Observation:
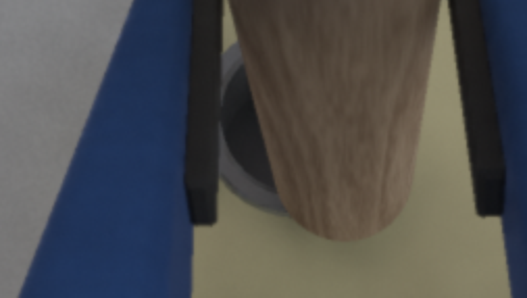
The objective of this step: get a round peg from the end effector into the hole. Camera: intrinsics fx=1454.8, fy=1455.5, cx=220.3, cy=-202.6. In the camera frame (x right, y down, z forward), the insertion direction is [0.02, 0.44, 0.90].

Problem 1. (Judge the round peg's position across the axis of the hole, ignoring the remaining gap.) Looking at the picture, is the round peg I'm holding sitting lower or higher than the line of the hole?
lower
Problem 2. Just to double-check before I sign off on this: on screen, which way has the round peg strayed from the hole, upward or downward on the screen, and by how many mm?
Downward, 8 mm
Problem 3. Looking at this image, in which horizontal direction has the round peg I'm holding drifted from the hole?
To the right.
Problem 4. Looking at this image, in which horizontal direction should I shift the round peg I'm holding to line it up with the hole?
To the left.
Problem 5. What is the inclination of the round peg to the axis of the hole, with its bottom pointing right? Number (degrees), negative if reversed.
4
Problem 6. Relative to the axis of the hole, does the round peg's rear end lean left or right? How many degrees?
4 degrees left
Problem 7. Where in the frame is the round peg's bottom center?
(343, 169)
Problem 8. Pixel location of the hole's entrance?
(295, 114)
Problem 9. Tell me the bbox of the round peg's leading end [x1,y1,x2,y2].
[274, 101, 412, 240]
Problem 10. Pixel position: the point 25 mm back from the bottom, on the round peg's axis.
(341, 126)
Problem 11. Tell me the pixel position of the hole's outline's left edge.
(220, 114)
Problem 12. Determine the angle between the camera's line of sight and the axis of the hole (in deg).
14
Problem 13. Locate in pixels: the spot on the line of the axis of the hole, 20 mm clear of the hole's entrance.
(300, 74)
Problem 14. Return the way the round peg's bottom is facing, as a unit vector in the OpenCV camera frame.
[0.09, 0.44, 0.89]
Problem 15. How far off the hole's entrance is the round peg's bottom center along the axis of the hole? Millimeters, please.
Unclear when looking along the axis: about 0 to 19 mm. A side view would help.
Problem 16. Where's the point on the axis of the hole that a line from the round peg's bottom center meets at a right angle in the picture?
(296, 111)
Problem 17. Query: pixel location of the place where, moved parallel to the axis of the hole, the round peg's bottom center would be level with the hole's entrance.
(342, 172)
